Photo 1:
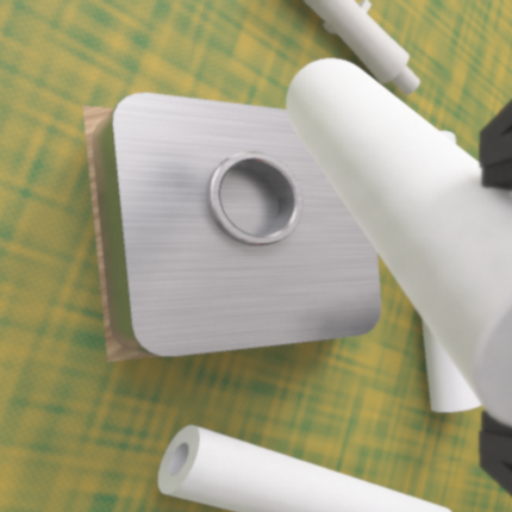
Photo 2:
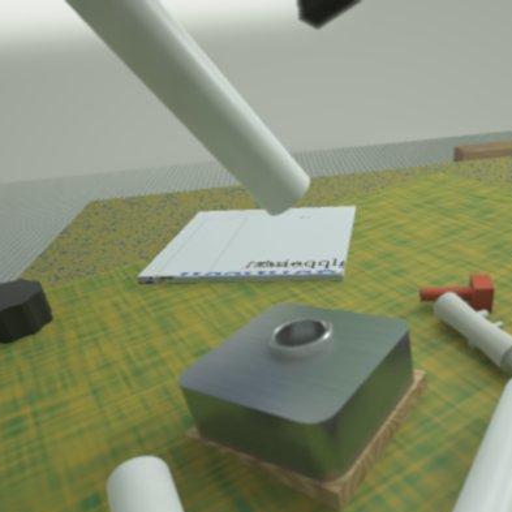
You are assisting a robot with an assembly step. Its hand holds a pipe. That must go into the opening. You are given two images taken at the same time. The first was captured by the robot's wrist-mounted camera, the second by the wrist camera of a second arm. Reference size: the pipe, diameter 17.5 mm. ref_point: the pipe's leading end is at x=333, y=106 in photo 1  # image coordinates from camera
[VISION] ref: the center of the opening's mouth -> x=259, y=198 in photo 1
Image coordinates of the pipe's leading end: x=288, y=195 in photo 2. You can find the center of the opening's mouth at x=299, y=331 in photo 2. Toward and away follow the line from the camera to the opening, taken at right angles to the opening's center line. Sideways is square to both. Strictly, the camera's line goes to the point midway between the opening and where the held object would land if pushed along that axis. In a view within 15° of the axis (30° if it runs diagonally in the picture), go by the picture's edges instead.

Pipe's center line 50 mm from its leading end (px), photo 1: x=414, y=193
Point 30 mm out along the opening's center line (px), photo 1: x=314, y=179
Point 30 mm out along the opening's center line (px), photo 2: x=280, y=250
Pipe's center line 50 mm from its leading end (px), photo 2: x=169, y=63
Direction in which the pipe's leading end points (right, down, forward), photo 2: [0.58, 0.56, 0.59]
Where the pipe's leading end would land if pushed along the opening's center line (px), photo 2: x=313, y=314
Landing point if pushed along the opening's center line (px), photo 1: x=247, y=148

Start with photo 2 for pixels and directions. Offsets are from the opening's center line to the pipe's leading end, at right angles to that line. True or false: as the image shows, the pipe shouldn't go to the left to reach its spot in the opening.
False

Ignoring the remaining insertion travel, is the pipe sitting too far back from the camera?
Yes.

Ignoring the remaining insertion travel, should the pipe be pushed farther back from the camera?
No.

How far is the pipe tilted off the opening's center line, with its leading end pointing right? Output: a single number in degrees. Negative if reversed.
+28

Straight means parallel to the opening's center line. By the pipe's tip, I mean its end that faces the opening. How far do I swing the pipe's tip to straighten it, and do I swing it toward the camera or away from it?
13°, toward the camera
